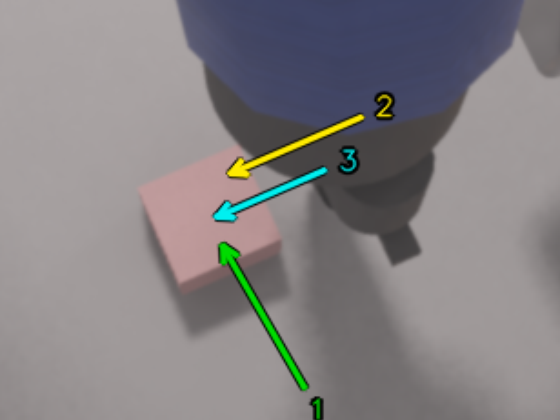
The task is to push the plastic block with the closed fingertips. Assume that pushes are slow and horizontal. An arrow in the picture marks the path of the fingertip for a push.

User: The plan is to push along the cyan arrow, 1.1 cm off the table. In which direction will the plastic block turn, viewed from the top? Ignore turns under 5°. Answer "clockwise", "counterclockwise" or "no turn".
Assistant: no turn
